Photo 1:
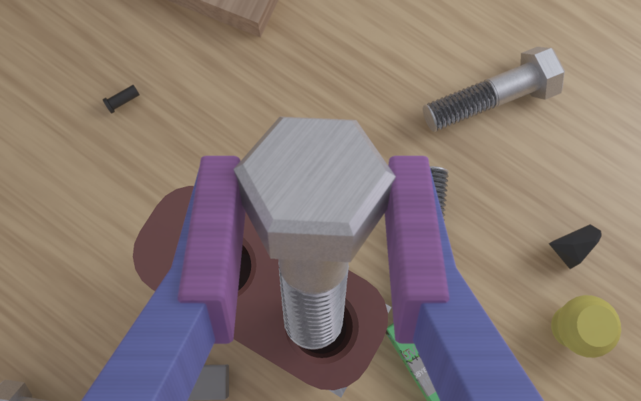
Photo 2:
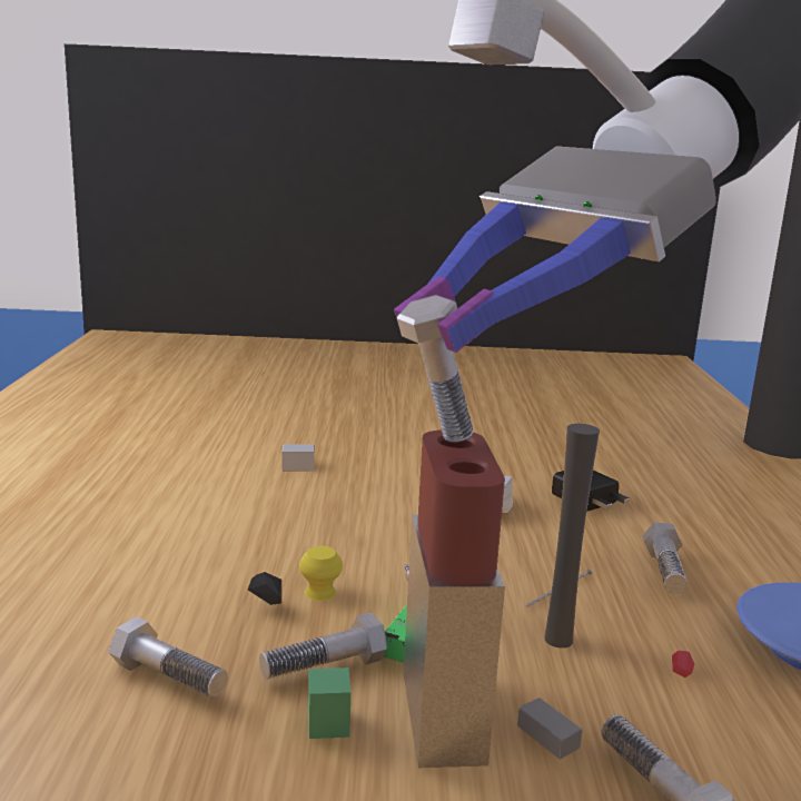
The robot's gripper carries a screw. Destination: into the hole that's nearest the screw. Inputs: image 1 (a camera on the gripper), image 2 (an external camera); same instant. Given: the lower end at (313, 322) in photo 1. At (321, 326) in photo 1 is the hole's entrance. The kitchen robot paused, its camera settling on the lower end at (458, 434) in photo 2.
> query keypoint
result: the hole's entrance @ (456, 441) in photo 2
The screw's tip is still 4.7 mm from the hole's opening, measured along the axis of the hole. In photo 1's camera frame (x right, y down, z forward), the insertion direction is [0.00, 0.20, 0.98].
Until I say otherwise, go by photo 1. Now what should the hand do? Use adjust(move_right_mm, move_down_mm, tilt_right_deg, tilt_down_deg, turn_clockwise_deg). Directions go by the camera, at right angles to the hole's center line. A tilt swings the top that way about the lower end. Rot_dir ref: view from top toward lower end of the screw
adjust(2.4, 0.9, 0, 21, 0)
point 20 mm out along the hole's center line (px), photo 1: (322, 325)
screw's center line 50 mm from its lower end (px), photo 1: (313, 231)
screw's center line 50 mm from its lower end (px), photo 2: (436, 348)
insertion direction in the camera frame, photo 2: [-0.04, 0.95, 0.31]
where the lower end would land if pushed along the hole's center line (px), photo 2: (458, 442)
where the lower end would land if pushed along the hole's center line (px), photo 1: (313, 322)
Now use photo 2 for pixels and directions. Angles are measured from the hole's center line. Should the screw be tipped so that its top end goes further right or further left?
right
